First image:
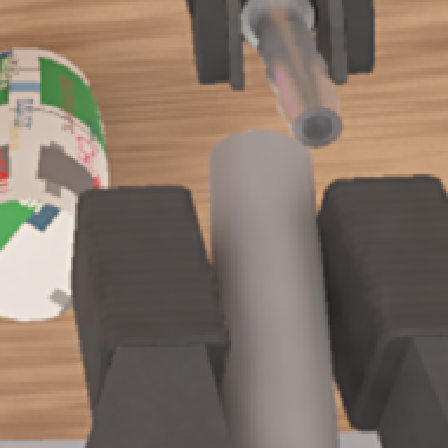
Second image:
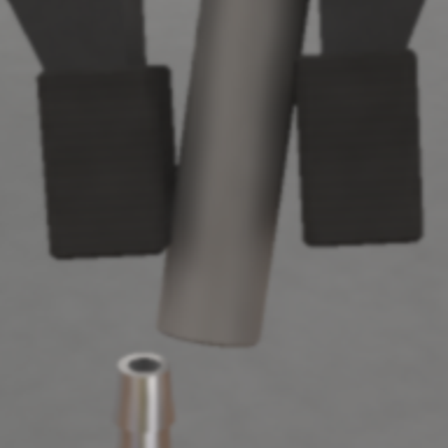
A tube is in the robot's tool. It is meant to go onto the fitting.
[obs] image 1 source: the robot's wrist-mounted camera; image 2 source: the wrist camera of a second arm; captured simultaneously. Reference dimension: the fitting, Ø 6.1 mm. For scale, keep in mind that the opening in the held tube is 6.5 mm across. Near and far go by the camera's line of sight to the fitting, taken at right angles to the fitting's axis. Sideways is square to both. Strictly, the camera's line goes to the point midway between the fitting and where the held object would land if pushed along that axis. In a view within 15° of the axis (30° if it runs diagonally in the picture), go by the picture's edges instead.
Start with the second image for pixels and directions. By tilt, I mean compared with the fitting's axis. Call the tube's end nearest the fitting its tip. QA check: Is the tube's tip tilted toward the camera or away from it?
The tip is tilted 16° toward the camera.
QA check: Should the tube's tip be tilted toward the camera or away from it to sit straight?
The tip should be tilted 16° away from the camera.
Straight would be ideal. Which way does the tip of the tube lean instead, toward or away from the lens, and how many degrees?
Toward the lens, 16°
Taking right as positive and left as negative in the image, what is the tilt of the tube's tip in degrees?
-6°
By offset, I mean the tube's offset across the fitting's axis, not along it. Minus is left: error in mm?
5.8 mm
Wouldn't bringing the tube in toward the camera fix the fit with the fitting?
Yes
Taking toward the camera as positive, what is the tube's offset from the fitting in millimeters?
-2.2 mm
